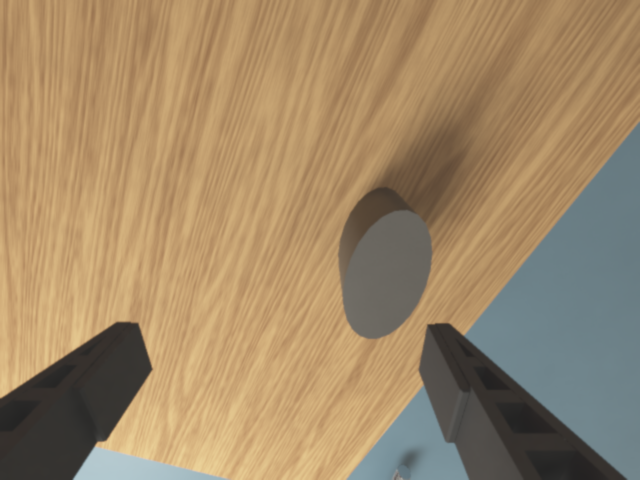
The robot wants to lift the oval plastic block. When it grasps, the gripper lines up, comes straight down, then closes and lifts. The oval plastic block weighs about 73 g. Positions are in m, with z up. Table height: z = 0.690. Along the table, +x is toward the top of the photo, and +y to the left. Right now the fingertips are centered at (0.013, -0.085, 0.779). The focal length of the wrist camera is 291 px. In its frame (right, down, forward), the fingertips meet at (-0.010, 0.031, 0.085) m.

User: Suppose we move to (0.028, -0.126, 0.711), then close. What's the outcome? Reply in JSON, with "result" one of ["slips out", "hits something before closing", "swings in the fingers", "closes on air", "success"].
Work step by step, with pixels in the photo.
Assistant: Open fingertips: (300, 219) and (465, 220)
Their height above the table: 0.021 m
Way in: clear.
The fingers overlap it by 0.019 m from their tips.
Width at the pads: 0.033 m
Once gripped, the pads press on it about 20° from head-on.
Weight: about 73 g
Center of mass: (378, 260), 0.023 m horizontally from the middle of where it's gripped
The pads can hold that.
Answer: {"result": "success"}

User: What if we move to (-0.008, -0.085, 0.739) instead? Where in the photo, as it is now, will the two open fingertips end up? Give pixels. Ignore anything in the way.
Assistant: (207, 315) and (386, 316)

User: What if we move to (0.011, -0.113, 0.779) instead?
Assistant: (246, 352) and (517, 353)

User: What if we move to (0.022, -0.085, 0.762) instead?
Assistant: (169, 285) and (409, 286)

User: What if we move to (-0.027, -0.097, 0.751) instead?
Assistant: (232, 368) and (415, 369)

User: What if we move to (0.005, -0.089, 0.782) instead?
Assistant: (164, 374) and (435, 375)

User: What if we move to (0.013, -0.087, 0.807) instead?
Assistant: (86, 445) and (477, 446)

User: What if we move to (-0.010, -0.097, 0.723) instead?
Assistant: (243, 298) and (403, 299)
